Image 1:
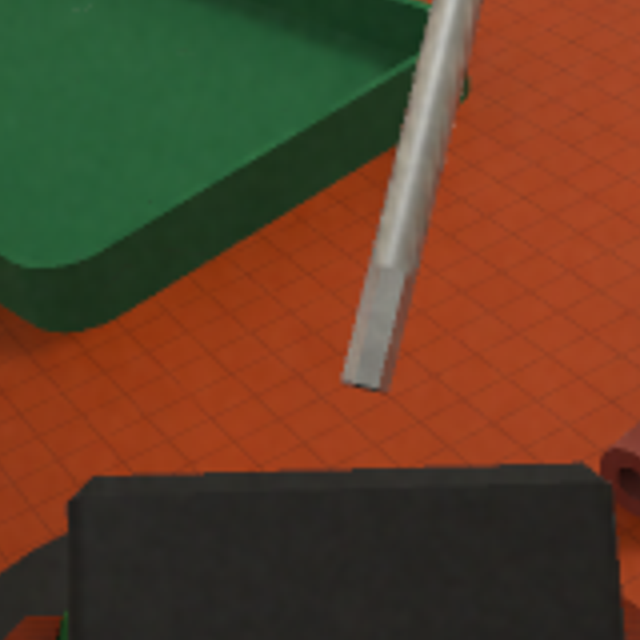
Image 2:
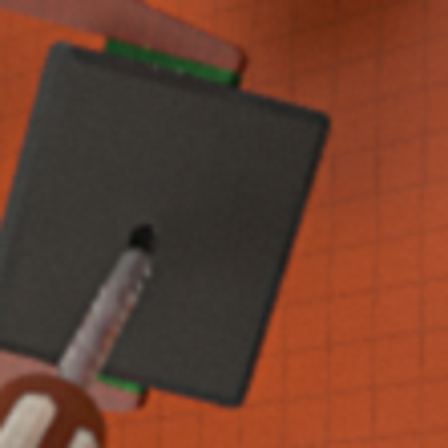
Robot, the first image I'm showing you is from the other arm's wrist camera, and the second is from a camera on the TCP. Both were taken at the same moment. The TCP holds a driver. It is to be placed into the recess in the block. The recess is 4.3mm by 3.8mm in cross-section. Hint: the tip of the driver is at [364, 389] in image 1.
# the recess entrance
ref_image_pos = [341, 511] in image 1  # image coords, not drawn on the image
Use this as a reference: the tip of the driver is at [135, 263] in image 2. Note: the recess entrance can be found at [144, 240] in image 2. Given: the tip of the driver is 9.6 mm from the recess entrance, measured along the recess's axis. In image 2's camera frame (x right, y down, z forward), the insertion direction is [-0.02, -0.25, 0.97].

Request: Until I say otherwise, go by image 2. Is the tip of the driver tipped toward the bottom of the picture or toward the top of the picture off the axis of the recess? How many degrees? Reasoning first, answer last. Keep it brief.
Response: Tip at [135, 263]
50 mm back along its center line: [46, 428]
If it were straight, that would be at [219, 344]
The difference has a component of 91.2 px toward the bottom of the picture
At about 9.93 px/mm, that's 91.2 / 9.93 = 9.2 mm
Its tail end leans asin(9.2 / 50) = 11° that way, so its tip points toward the top of the picture
So: up, 11°
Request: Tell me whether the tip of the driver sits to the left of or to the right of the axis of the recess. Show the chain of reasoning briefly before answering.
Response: Tip at [135, 263], recess at [144, 240]
Gap along the axis ≈ 9.6 mm
Pushed straight in, it lands at [123, 252]
Its miss has a component of 20.5 px to the left
Scale that way ≈ 7.72 px/mm
Offset = 20.5 / 7.72 = 2.7 mm
So: left
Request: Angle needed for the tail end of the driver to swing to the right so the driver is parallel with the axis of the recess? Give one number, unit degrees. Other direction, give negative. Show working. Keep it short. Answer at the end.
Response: Tip at [135, 263]
50 mm back along its center line: [46, 428]
If it were straight, that would be at [219, 344]
The difference has a component of 163.7 px to the left
At about 10.04 px/mm, that's 163.7 / 10.04 = 16.3 mm
Its tail end leans asin(16.3 / 50) = 19° that way, so its tip points to the right
So: 19
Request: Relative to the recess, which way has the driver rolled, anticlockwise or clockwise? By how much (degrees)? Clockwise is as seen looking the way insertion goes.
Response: Can't tell exactly from this view: somewhere between 24° clockwise and 6° anticlockwise. I'd look again from closer, or from another side.
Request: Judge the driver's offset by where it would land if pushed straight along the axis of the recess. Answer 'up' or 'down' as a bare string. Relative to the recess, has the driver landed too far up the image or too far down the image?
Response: down
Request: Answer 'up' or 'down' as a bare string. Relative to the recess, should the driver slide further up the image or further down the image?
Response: up
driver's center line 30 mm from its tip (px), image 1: [451, 29]
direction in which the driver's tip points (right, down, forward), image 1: [-0.23, 0.97, 0.03]
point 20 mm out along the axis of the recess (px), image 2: [173, 264]
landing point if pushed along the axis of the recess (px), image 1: [370, 504]
